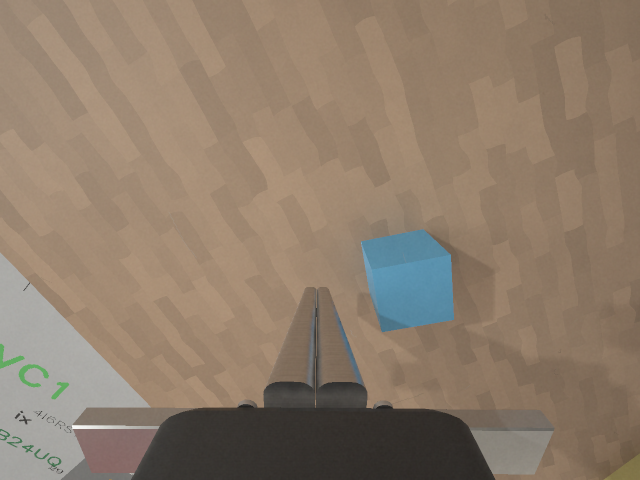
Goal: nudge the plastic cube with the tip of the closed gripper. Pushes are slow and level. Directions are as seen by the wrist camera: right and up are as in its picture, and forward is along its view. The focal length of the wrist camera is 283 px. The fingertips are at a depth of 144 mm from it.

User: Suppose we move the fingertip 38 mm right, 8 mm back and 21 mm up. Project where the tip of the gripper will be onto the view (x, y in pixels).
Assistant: (396, 259)

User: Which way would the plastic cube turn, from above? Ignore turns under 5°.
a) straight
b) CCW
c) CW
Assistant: c

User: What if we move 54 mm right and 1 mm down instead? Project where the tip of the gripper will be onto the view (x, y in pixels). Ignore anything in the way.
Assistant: (422, 301)

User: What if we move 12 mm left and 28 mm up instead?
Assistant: (293, 244)

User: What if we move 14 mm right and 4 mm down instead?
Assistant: (344, 307)

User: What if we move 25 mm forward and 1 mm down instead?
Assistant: (317, 293)

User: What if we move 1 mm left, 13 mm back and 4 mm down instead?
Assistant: (314, 313)
